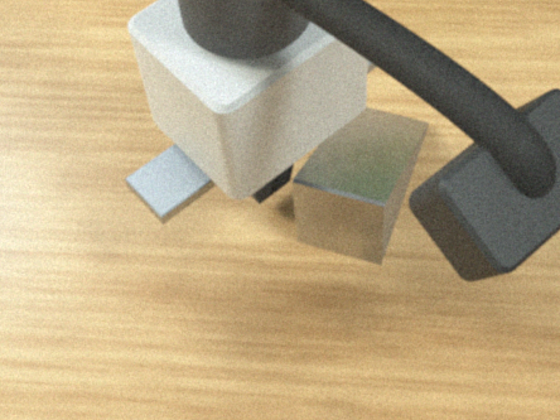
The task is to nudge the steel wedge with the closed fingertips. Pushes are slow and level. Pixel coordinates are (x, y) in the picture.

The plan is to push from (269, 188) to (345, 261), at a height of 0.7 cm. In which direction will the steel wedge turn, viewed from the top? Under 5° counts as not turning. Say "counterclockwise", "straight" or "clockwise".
counterclockwise
